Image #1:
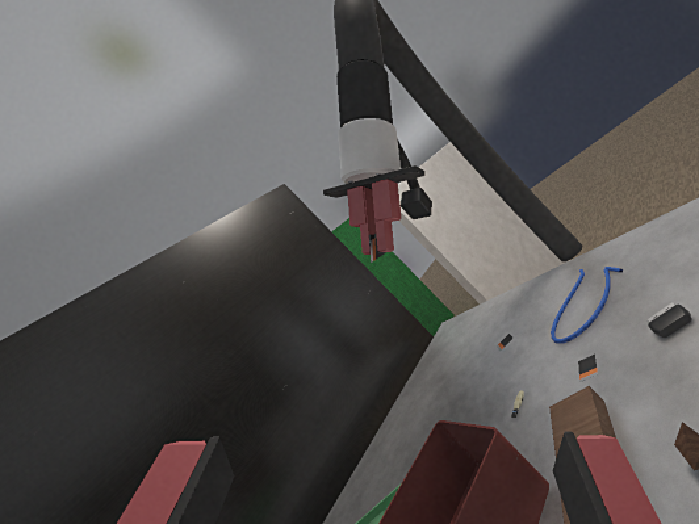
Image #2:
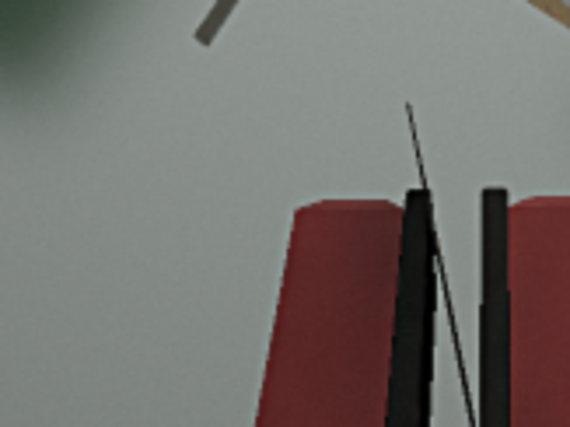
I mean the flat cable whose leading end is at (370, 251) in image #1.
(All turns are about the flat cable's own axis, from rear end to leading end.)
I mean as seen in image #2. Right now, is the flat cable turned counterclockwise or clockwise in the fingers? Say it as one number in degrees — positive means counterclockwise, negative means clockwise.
16
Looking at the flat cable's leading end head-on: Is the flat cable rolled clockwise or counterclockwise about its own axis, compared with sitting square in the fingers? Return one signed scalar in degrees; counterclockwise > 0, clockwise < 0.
-16
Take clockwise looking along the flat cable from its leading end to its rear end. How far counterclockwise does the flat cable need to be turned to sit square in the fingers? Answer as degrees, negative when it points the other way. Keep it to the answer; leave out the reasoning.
16
